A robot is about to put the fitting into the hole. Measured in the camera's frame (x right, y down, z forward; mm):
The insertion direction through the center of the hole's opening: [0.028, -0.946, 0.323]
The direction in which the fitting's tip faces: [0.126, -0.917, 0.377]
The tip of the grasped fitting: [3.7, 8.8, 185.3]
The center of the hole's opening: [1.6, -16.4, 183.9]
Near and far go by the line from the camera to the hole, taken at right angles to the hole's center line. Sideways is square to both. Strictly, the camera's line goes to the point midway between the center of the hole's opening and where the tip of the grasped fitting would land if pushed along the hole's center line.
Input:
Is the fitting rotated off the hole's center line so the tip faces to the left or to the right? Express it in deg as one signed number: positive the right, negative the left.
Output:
6
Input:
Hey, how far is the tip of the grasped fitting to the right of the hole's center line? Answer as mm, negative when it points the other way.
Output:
2.7
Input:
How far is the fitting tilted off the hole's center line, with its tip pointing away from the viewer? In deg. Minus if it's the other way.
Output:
4
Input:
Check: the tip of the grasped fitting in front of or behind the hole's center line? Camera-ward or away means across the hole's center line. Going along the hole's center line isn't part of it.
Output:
Behind
